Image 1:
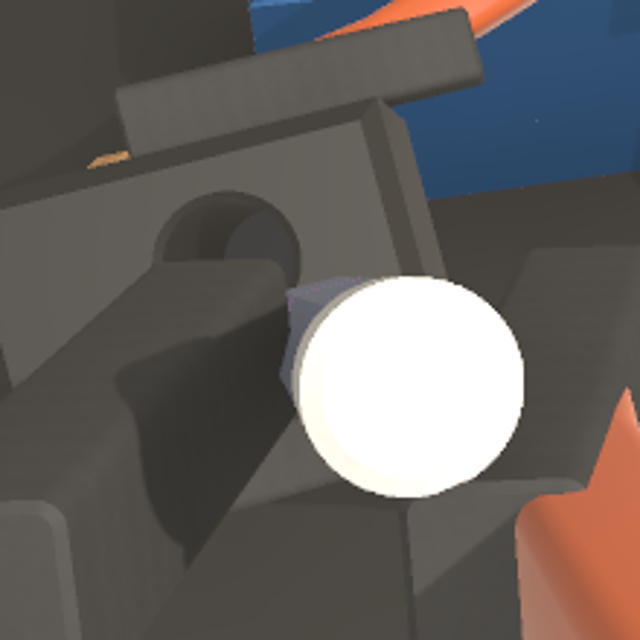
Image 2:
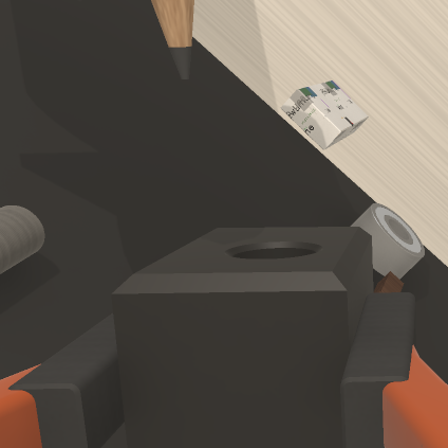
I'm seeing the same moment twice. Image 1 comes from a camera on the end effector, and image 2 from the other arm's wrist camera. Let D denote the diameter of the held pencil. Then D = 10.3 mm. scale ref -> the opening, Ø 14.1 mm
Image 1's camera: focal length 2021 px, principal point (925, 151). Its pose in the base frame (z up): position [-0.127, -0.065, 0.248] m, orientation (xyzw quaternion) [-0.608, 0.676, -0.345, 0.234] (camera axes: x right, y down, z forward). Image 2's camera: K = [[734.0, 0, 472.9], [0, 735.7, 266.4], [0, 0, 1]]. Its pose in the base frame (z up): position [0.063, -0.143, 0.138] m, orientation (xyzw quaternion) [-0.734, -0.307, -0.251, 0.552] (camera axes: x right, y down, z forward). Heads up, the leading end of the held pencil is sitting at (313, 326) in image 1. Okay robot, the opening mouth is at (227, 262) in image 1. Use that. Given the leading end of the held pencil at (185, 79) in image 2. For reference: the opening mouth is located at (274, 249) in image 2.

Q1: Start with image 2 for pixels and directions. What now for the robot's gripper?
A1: Tilt the held pencil's rear end 3.8° right and 7.9° farther from the camera, pivoting on its leading end. Shift the held pencil 11.5 mm right and 7.7 mm farther from the camera. Then push it straight in.
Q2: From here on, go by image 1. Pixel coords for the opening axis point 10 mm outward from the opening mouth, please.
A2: (212, 263)
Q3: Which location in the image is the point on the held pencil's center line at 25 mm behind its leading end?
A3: (325, 333)
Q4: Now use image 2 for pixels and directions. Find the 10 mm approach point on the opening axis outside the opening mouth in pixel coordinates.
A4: (271, 190)
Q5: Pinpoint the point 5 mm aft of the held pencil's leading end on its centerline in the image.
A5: (179, 43)
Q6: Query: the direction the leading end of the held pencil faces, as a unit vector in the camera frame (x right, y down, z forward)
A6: [0.02, 0.94, 0.35]
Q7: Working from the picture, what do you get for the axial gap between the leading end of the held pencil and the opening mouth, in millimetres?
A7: 27.2
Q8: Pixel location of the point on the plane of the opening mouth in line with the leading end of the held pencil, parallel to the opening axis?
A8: (199, 262)
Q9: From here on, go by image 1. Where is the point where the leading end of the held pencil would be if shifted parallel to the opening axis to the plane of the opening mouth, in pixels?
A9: (341, 317)
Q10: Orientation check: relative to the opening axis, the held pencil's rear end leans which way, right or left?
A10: right
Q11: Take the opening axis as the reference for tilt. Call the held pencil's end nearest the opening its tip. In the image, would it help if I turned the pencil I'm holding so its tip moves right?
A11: Yes
